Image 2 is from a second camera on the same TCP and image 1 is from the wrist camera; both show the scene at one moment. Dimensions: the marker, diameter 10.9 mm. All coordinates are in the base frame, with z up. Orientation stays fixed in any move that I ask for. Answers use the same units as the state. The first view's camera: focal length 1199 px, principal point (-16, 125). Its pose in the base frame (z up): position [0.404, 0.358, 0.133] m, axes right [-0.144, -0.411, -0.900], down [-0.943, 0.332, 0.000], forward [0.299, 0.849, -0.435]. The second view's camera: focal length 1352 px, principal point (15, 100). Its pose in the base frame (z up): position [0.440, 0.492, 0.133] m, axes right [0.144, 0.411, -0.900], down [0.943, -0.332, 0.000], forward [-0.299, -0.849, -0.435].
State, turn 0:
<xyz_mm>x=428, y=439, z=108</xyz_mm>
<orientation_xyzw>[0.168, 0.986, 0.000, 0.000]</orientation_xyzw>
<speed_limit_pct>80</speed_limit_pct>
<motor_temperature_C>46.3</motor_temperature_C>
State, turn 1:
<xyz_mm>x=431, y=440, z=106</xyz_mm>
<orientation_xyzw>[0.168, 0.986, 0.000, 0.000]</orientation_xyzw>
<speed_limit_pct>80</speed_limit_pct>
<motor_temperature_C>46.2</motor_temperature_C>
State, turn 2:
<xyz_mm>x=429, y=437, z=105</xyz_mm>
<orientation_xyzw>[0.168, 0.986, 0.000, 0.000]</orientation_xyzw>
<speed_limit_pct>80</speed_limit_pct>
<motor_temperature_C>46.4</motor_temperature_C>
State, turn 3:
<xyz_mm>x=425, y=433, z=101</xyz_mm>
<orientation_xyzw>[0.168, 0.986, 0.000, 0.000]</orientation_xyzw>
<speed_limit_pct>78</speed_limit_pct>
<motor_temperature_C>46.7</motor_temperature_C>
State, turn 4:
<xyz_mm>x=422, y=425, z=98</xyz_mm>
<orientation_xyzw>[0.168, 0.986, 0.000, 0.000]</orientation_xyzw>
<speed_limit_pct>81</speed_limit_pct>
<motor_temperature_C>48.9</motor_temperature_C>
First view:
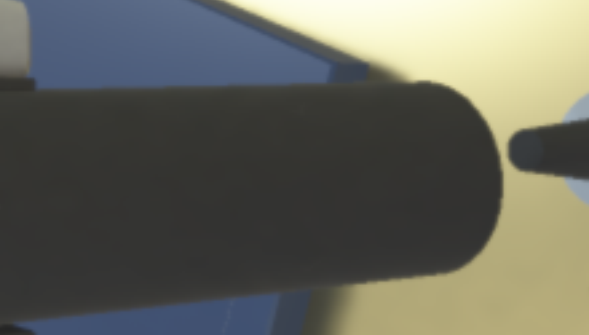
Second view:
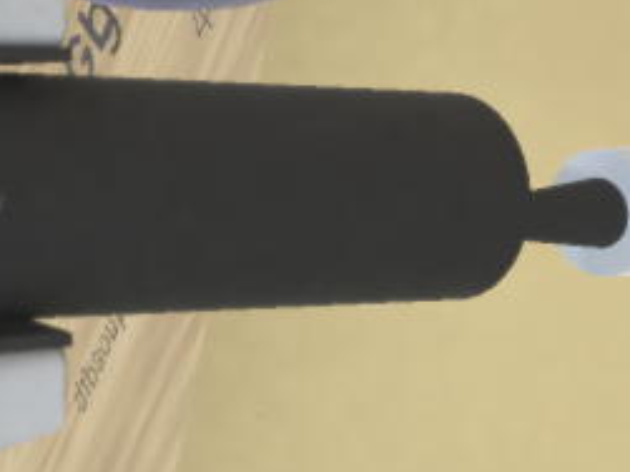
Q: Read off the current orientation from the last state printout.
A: [0.168, 0.986, 0.000, 0.000]

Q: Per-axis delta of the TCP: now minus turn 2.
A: x=-7, y=-12, z=-7

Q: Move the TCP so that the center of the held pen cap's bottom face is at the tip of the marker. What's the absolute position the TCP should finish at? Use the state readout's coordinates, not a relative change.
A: x=423, y=422, z=91
